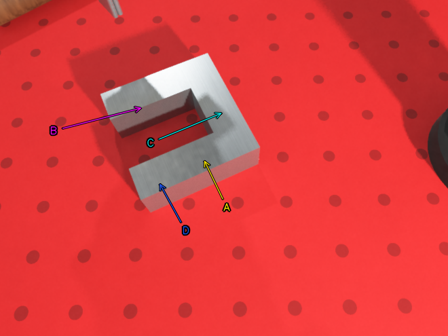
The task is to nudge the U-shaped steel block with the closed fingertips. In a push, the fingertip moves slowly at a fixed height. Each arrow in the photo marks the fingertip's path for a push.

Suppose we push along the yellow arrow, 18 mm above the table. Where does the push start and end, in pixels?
From (222, 199) to (204, 161)

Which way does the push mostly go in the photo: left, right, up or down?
up

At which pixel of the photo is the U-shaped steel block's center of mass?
(187, 126)

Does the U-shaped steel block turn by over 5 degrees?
No
